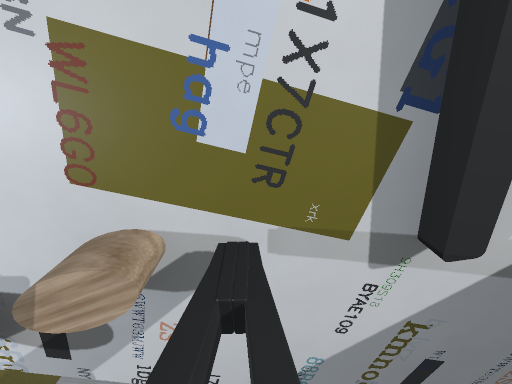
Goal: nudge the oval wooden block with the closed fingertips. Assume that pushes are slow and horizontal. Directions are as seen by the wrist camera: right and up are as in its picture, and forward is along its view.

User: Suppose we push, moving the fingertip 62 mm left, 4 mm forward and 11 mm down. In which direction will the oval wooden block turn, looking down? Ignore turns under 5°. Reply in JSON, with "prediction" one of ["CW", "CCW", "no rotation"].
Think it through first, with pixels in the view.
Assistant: The push goes from (238, 256) to (145, 270).
In the view, it goes mostly left.
The center of mass is at (97, 278).
The push's line passes through the center of mass.
Pushing left, through the center of mass, slides it with almost no turn.
Answer: {"prediction": "no rotation"}

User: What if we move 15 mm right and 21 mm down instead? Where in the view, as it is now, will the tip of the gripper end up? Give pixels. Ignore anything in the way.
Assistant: (262, 288)

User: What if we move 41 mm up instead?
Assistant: (238, 191)

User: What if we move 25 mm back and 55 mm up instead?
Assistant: (234, 165)

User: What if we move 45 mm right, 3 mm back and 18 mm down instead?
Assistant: (310, 287)

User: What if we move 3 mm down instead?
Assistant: (238, 260)
